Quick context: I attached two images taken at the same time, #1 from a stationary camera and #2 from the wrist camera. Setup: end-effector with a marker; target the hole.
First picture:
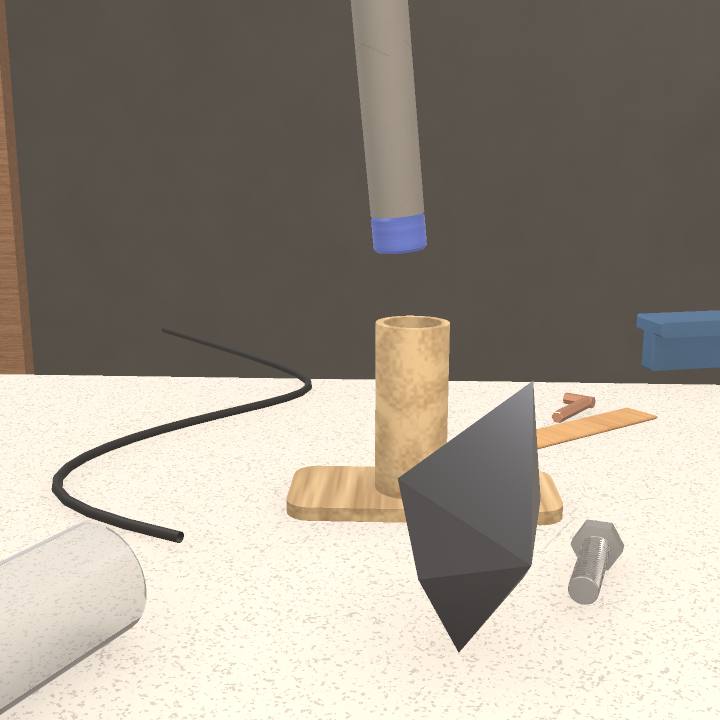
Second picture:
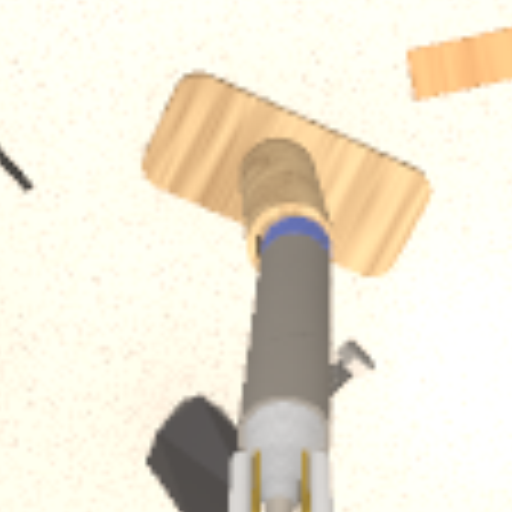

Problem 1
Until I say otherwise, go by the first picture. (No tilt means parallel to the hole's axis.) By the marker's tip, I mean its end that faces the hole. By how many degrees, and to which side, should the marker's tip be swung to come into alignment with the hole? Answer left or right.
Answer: 5 degrees, left

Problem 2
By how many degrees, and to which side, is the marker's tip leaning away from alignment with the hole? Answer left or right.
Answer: 5 degrees, right

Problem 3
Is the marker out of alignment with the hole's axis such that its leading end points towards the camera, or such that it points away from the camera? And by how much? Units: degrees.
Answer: Away, 3°

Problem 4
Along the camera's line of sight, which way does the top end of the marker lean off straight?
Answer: Toward the camera

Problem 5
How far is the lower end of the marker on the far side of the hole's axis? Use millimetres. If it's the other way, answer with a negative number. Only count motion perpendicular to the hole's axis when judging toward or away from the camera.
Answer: 8
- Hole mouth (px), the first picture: (412, 322)
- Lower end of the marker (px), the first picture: (400, 249)
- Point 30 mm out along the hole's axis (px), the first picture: (414, 228)
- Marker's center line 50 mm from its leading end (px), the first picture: (386, 90)
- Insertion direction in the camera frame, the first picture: [0.00, 0.97, 0.23]
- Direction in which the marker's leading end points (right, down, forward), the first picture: [0.10, 0.96, 0.26]
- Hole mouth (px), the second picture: (290, 244)
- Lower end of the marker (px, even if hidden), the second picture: (296, 247)
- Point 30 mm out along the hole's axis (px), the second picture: (300, 293)
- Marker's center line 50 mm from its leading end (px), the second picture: (290, 342)
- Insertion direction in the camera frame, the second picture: [-0.06, -0.30, 0.95]
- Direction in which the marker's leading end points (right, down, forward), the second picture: [0.04, -0.29, 0.95]
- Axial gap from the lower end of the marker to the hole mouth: 22 mm
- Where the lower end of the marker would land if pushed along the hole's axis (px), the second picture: (289, 213)
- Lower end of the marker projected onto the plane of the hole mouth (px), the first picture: (399, 317)
